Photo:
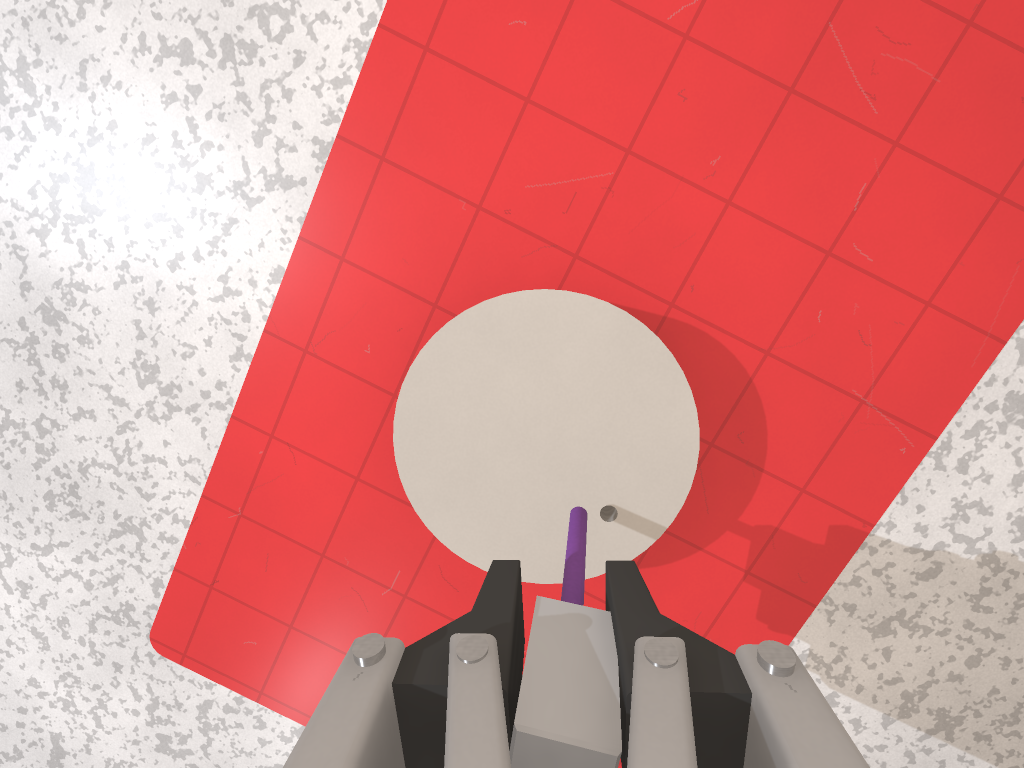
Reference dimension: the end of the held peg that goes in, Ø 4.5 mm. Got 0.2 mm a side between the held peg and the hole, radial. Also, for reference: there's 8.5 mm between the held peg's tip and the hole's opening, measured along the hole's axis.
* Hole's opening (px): [608, 513]
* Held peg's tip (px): [578, 514]
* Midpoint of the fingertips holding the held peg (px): [563, 603]
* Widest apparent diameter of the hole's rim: 18 px
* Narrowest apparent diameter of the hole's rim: 16 px
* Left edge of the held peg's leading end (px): [570, 515]
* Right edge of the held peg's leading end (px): [587, 513]
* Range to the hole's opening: 14.0 cm
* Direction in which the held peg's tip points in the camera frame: [0.16, -0.27, 0.95]
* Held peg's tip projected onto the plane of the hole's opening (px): [577, 500]
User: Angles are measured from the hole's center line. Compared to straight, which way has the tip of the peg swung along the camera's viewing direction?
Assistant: Toward the camera
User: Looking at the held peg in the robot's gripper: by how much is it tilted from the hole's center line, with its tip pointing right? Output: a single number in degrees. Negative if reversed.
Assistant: 6
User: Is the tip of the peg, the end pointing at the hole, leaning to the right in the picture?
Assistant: Yes
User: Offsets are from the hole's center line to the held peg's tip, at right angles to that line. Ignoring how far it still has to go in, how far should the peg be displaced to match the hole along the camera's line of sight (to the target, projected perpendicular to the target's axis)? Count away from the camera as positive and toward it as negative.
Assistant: +5.1 mm
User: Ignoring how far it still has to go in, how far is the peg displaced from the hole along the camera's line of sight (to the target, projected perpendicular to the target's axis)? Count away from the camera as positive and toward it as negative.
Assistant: -5.1 mm
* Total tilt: 7 deg
